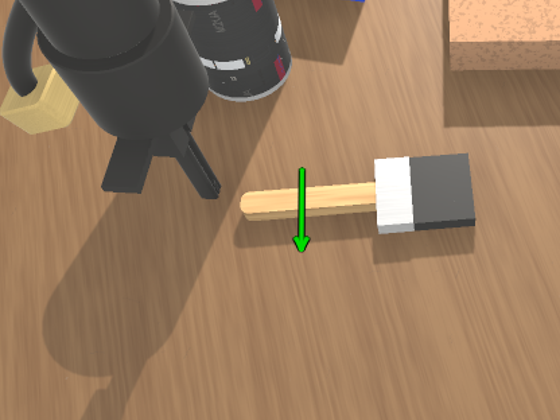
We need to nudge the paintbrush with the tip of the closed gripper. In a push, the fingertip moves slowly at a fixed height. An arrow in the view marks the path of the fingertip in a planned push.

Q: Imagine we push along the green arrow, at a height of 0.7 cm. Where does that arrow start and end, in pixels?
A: From (302, 169) to (301, 249)

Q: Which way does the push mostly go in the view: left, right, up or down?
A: down

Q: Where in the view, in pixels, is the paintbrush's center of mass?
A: (384, 195)

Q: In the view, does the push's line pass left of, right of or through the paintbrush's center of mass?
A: Left of it

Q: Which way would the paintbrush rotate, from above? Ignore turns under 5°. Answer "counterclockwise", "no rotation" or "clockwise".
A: counterclockwise
